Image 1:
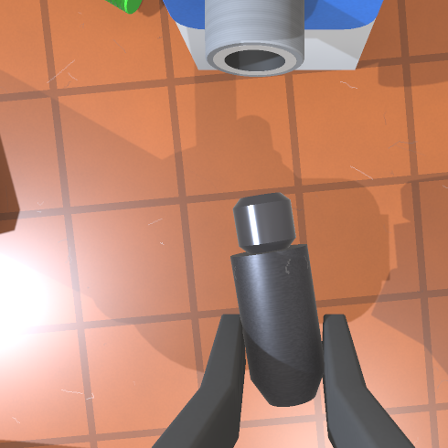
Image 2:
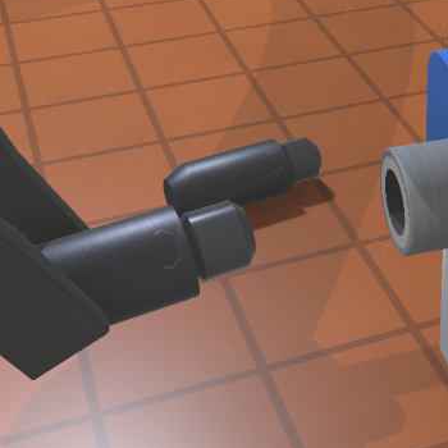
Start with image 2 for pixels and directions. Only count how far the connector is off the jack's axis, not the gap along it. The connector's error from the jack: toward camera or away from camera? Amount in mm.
Toward camera, 1.0 mm.
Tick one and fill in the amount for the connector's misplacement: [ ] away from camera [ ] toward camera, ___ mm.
Toward camera, 1.0 mm
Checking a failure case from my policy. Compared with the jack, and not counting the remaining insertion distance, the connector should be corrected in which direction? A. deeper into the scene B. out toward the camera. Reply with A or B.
A
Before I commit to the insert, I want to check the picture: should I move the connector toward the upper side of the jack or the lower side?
Move it toward the upper side in the picture.
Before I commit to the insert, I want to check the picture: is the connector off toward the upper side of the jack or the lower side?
It's off toward the lower side in the picture.
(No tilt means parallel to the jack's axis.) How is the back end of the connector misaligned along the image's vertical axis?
Tilted down
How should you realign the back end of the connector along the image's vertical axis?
Tilt it up
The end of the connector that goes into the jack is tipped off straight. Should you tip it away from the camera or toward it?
toward
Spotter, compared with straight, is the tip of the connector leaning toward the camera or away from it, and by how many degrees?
Away from the camera, 5°
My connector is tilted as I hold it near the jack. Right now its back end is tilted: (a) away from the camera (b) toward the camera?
b
